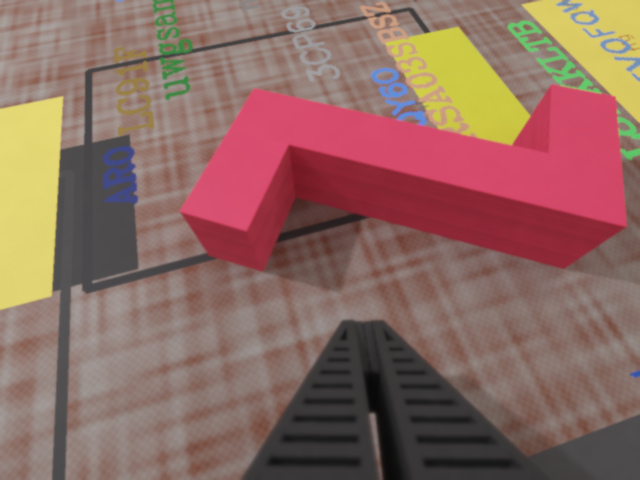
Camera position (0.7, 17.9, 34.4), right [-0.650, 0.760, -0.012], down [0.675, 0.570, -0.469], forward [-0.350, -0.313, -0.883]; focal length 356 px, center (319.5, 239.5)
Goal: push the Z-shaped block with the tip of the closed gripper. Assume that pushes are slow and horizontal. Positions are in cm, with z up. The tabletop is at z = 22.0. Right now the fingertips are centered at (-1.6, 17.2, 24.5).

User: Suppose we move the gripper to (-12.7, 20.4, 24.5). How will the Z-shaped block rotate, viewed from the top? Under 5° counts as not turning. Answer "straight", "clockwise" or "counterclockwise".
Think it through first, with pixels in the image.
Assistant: The push goes from (361, 340) to (624, 156).
In the image, it goes mostly right.
The center of mass is at (407, 177). Projected to the push's height, it's at (413, 161).
The push's line passes below the center of mass.
Pushing right, below the center of mass, turns it counterclockwise.
Answer: counterclockwise

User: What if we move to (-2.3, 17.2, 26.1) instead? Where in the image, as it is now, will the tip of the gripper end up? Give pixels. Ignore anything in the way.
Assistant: (385, 303)
